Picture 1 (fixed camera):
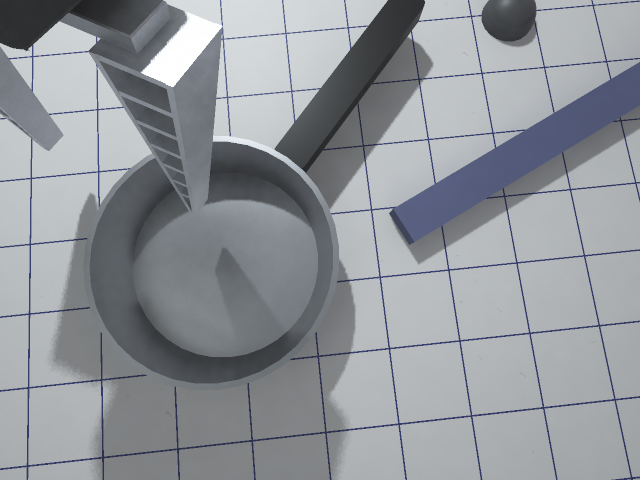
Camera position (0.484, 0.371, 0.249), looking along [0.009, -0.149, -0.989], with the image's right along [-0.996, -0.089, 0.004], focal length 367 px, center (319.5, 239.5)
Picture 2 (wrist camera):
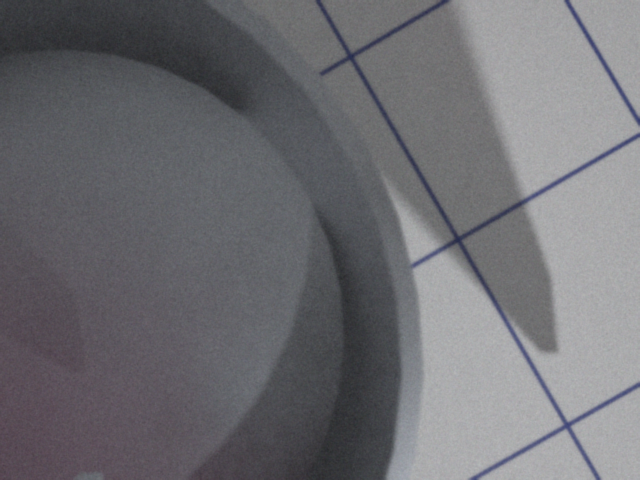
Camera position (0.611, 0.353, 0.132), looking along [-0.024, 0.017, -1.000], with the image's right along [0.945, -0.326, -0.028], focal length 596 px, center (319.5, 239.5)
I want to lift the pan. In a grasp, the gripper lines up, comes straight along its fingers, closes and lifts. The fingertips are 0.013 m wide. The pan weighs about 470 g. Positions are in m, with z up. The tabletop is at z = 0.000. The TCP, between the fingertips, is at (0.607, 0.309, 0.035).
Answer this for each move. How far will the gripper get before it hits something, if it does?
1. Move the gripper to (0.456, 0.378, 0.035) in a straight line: About 0.048 m
